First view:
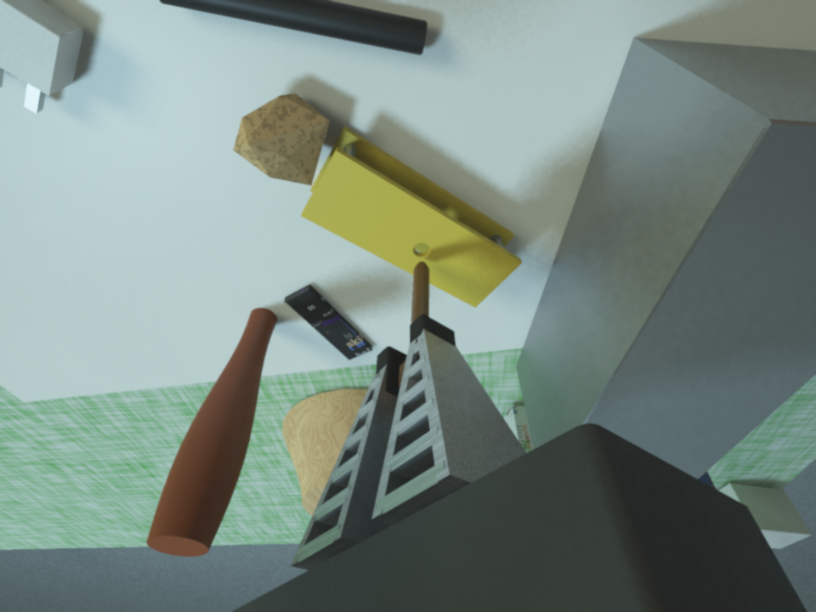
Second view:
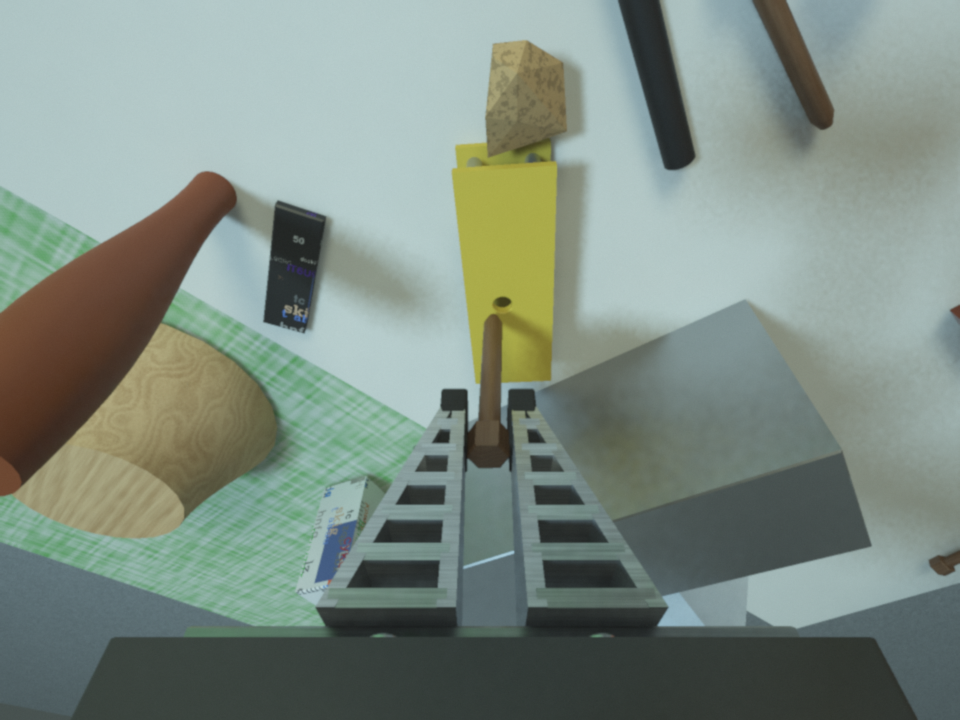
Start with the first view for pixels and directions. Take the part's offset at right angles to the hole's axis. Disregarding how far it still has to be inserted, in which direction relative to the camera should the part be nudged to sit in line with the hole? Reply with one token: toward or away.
toward

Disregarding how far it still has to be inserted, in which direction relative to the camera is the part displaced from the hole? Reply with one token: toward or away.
away

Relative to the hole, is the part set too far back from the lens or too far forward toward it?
Too far back from the lens, 3.9 mm.

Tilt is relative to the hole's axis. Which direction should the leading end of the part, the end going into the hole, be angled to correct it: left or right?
left
